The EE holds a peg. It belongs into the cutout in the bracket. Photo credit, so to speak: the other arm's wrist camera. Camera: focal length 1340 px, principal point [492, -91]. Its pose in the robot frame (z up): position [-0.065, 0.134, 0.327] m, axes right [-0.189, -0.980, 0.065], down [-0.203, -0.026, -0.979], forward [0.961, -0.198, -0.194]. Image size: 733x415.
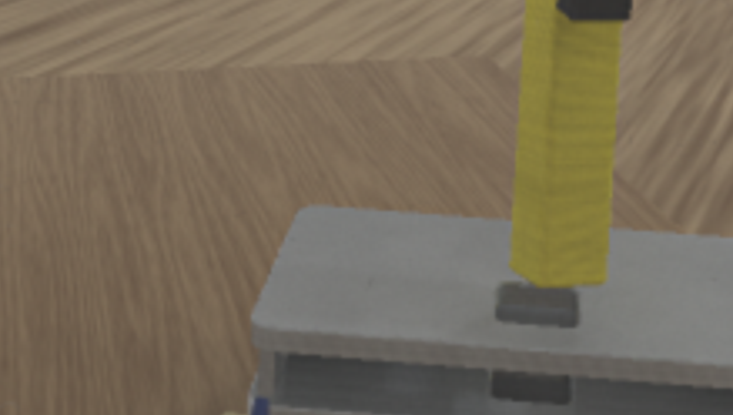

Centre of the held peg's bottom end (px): [557, 277]
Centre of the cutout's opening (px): [537, 303]
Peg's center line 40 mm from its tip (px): [569, 75]
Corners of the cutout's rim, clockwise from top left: [497, 281], [577, 287], [579, 327], [494, 320]
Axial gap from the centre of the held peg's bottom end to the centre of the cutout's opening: 7.3 mm
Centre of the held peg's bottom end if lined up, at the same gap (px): [540, 269]
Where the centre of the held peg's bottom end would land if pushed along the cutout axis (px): [554, 311]

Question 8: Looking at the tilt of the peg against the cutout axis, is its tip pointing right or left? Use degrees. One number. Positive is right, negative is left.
+1.1

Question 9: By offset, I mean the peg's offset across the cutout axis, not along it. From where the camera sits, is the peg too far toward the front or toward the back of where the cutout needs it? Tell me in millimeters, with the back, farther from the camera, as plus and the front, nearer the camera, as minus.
-2.7 mm

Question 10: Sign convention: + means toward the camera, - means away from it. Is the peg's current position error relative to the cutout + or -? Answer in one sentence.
The error is +.

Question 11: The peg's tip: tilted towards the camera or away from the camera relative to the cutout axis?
Towards

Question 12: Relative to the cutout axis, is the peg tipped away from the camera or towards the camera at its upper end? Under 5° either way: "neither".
Away

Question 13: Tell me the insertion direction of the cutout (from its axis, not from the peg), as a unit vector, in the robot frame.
[0.00, 0.00, -1.00]

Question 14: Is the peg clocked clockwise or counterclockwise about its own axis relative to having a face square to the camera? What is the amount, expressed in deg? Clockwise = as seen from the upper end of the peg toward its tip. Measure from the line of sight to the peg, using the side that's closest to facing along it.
Counterclockwise, 26.7°

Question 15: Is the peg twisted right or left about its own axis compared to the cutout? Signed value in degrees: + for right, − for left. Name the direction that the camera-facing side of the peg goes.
+24.6

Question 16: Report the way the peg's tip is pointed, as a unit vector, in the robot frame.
[-0.21, 0.04, -0.98]
